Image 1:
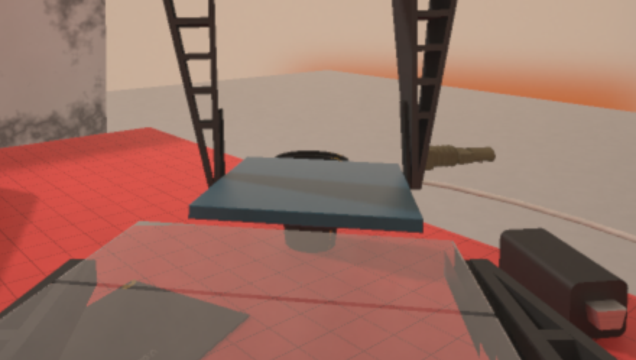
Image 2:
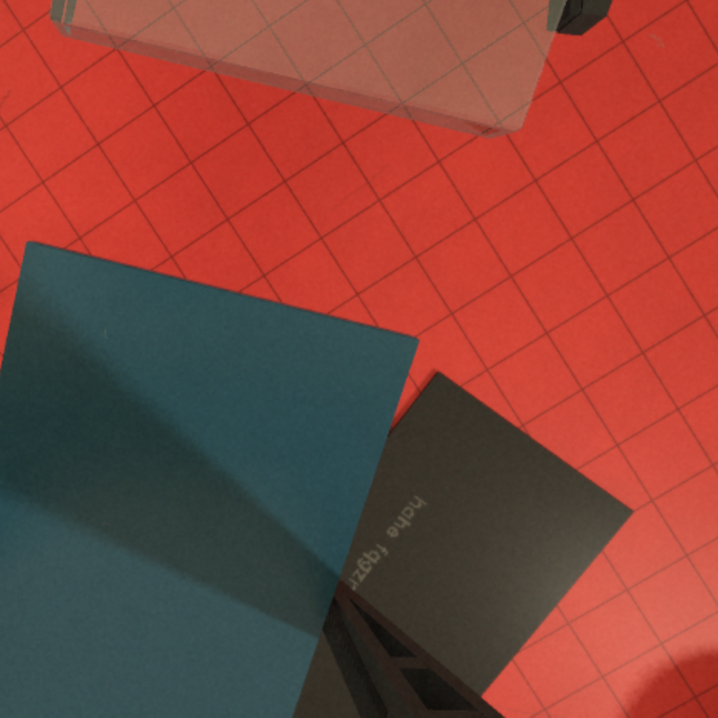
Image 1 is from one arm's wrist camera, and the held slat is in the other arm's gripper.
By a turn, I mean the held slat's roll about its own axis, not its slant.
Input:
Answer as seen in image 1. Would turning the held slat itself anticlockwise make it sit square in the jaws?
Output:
yes
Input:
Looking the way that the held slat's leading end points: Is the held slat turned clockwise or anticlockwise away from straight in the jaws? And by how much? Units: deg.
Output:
4° anticlockwise
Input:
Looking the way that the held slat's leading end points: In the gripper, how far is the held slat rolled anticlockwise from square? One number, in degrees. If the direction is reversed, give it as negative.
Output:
4
